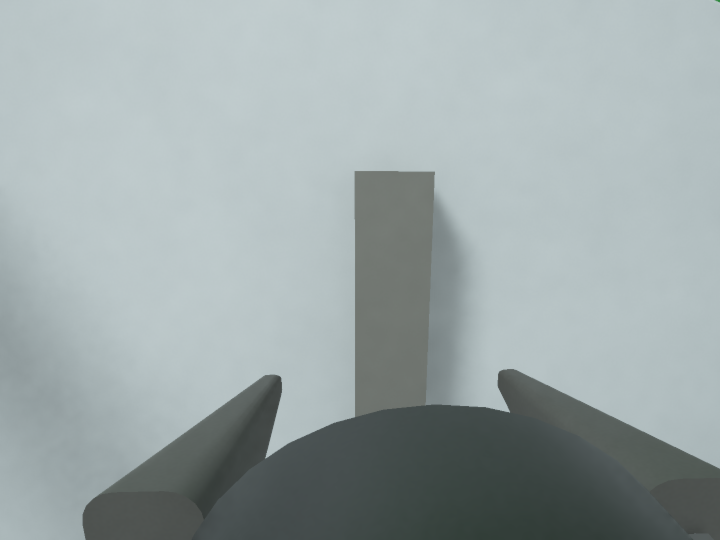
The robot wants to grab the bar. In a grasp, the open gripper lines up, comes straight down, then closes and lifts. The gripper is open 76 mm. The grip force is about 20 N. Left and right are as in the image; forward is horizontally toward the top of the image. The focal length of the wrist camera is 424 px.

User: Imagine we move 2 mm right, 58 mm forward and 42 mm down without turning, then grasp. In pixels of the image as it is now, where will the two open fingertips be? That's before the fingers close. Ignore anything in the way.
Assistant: (299, 209) and (480, 205)

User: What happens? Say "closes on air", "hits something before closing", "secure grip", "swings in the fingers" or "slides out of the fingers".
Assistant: secure grip

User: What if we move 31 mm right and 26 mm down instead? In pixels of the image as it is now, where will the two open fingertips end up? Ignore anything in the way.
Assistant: (369, 353) and (553, 349)

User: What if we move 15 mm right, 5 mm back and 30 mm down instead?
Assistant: (329, 361) and (508, 356)
